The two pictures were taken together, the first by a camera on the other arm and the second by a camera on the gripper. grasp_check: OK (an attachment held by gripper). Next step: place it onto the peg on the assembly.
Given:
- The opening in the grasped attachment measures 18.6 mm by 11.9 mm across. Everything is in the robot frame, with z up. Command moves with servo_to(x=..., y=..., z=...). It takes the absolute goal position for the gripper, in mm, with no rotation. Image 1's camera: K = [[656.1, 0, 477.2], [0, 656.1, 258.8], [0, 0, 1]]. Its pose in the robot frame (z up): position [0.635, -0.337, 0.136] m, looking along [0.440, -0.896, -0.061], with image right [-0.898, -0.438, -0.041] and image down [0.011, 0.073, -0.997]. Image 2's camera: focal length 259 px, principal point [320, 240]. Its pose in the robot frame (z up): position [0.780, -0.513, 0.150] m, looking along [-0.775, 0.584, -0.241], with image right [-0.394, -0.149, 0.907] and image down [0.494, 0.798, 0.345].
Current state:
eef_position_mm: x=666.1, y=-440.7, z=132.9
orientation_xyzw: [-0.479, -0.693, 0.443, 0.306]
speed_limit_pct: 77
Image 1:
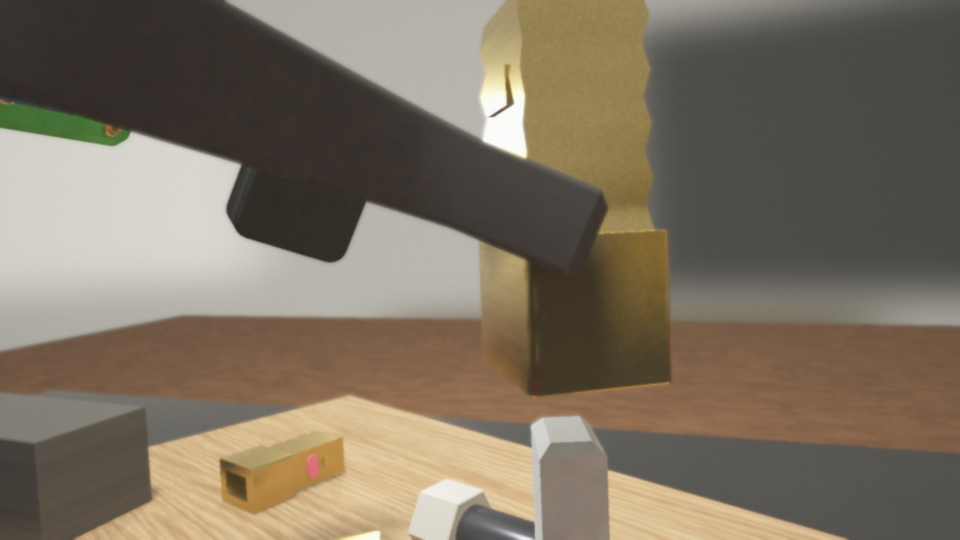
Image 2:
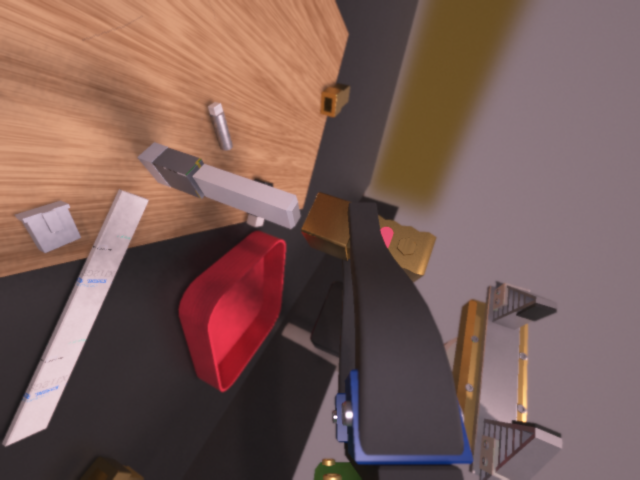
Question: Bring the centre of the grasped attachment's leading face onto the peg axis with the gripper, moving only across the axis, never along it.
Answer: servo_to(x=667.3, y=-442.0, z=132.9)
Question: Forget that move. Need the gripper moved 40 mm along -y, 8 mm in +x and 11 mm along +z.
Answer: servo_to(x=674.1, y=-480.7, z=143.9)
